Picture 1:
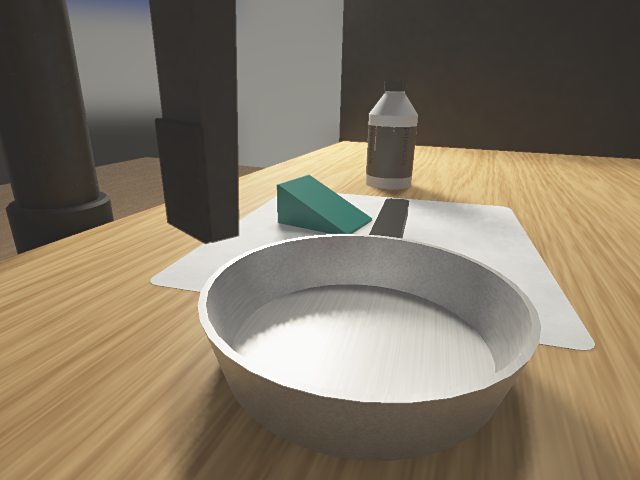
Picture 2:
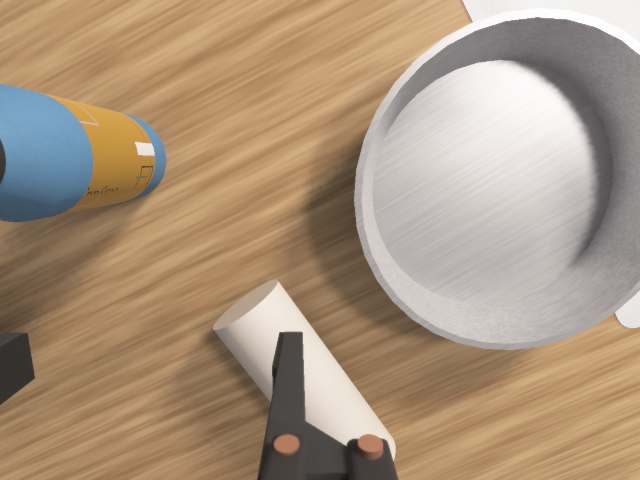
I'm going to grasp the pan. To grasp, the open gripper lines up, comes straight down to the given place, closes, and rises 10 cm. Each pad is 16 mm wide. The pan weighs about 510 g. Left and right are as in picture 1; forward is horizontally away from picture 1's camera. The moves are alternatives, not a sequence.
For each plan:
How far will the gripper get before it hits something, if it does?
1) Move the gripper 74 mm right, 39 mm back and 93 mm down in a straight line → About 85 mm
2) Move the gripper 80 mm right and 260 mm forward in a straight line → All the way
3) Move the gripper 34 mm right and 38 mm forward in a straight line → All the way
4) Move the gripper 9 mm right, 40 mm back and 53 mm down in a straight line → All the way
